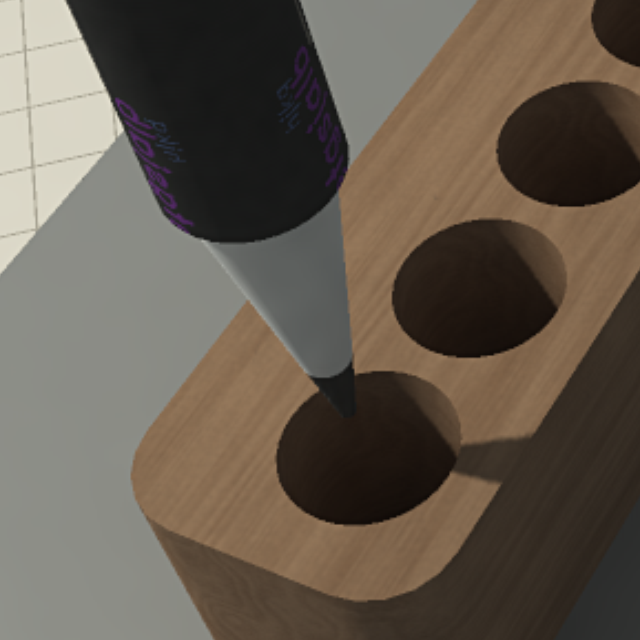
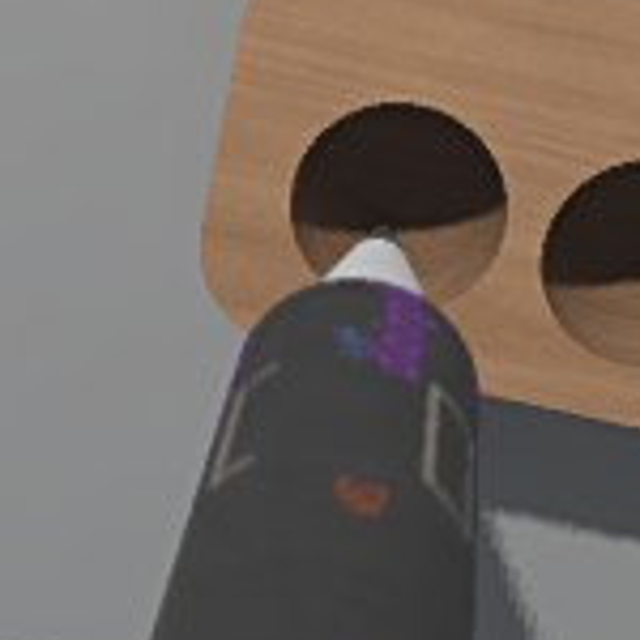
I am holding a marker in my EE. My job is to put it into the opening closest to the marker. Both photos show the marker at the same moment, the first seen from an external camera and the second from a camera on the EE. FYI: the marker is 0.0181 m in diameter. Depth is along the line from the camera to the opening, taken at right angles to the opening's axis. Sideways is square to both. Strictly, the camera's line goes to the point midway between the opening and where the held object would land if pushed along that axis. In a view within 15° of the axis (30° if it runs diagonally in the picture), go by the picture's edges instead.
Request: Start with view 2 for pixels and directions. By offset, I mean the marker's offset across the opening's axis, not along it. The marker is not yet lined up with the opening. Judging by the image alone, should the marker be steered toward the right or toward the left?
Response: Toward the right
